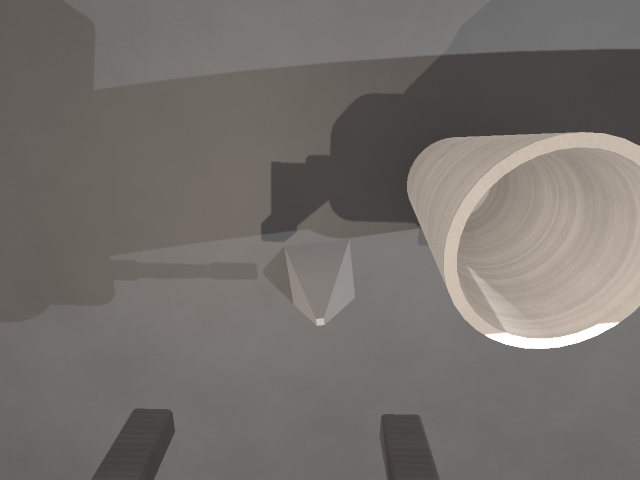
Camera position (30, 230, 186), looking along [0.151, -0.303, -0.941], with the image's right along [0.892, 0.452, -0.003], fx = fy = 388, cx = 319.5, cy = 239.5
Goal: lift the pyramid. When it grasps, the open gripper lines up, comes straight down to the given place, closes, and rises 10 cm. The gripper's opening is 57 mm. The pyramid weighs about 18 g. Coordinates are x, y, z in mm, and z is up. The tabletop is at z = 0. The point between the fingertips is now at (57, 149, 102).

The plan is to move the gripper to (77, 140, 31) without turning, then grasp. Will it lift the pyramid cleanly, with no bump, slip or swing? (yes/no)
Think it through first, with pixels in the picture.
Open fingertips: (262, 329) and (384, 332)
Their height above the table: 31 mm
Way in: clear.
Between the pads: nothing. They close 5 mm to the side of it.
Answer: no

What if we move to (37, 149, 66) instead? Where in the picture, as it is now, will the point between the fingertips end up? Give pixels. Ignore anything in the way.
(235, 323)

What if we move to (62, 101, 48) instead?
(254, 406)

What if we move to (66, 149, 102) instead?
(305, 434)

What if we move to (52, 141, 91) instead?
(254, 407)

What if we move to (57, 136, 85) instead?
(266, 410)

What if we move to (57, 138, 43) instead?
(281, 333)
